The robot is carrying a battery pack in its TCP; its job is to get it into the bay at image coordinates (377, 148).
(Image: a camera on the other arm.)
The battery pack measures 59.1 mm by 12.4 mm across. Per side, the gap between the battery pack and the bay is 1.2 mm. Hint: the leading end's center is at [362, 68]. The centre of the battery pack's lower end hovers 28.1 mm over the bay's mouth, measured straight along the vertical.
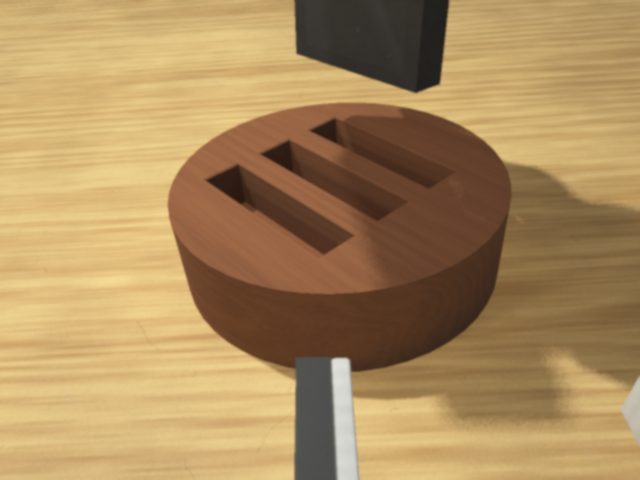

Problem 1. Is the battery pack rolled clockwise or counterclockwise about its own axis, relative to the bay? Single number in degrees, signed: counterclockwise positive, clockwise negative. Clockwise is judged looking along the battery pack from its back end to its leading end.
0.2
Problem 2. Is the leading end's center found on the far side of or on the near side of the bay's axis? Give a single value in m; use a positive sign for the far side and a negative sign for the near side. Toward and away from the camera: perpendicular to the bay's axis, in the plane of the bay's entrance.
0.0079
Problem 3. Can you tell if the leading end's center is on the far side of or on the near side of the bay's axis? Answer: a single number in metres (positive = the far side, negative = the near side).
0.0079
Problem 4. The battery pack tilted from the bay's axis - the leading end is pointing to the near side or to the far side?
near side
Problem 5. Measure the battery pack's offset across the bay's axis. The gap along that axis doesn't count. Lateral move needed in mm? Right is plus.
5.0 mm
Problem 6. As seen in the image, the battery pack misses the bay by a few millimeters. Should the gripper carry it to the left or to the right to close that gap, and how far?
To the right, 5.0 mm
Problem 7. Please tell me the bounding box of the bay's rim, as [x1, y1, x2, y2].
[308, 117, 456, 188]
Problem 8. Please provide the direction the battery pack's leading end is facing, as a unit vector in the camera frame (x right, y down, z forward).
[0.01, 0.83, 0.56]
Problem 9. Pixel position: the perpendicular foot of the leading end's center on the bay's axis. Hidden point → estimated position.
[377, 77]
